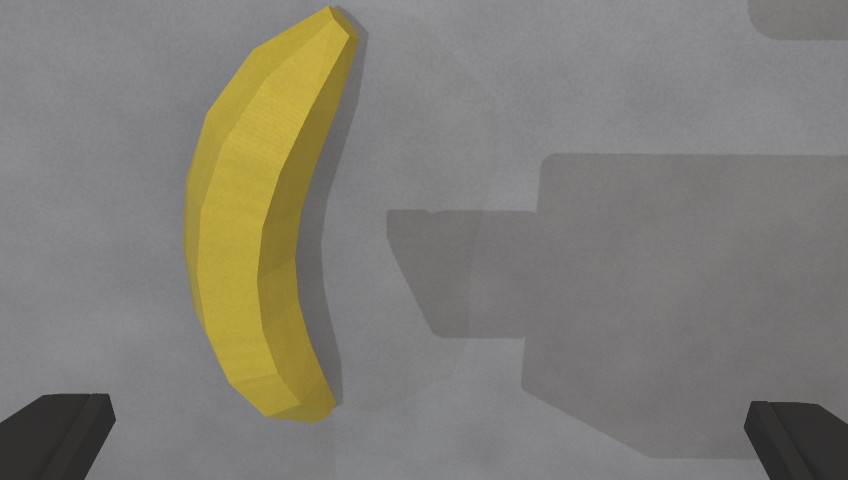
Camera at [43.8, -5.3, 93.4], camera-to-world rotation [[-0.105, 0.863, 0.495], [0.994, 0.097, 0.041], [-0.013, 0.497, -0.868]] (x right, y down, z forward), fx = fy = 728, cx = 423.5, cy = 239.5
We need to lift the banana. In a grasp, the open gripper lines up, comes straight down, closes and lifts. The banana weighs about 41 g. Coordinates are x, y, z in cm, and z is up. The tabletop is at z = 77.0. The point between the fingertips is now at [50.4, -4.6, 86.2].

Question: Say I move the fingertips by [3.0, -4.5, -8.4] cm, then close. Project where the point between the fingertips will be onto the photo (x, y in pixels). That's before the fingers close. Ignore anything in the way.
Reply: [236, 248]

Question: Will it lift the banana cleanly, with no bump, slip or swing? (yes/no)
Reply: yes

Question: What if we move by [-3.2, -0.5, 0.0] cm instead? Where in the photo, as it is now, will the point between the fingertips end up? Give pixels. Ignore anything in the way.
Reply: [417, 188]

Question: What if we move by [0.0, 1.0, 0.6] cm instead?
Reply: [509, 449]
